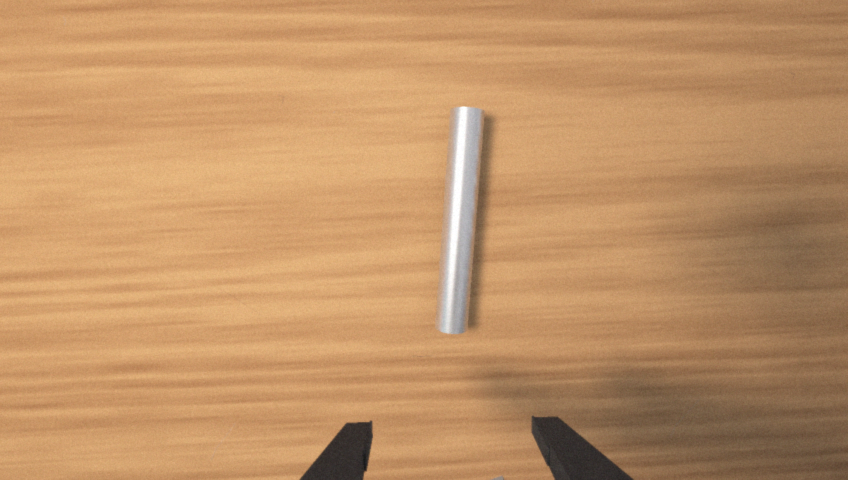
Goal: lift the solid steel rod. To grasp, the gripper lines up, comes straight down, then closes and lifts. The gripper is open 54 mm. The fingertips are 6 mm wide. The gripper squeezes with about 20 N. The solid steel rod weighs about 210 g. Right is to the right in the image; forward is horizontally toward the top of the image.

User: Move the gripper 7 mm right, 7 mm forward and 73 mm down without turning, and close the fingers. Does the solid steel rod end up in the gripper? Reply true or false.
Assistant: false
